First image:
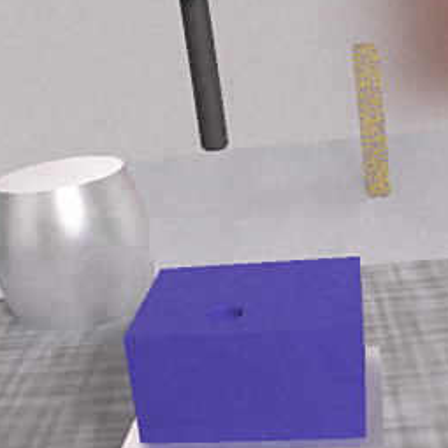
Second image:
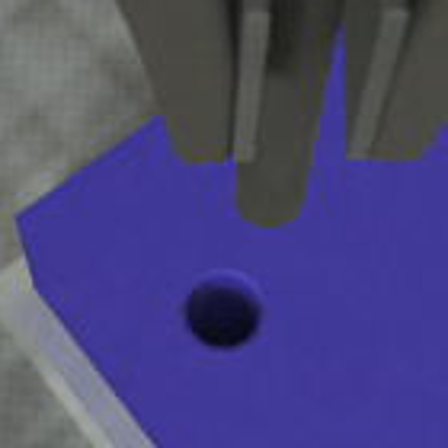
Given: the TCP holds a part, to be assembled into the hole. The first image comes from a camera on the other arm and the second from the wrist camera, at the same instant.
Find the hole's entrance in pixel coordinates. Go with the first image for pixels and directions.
(225, 312)
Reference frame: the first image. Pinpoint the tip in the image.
(215, 149)
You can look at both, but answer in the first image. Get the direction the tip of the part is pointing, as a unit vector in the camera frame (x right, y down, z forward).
[0.17, 0.92, 0.35]
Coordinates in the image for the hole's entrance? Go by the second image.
(223, 309)
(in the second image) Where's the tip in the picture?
(267, 197)
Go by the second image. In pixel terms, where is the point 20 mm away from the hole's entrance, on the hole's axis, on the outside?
(227, 262)
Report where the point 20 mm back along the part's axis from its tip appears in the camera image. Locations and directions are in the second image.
(278, 125)
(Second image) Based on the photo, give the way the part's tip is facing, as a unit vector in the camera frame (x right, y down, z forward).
[-0.01, 0.26, 0.97]
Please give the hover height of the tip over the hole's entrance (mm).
44 mm
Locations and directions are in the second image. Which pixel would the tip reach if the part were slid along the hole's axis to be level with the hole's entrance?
(250, 314)
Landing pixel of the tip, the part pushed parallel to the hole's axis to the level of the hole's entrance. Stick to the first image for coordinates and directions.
(235, 308)
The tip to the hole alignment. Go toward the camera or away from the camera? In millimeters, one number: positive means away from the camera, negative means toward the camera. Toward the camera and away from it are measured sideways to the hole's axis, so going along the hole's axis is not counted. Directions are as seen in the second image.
0
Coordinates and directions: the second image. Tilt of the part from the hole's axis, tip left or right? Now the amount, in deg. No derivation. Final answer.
0 deg
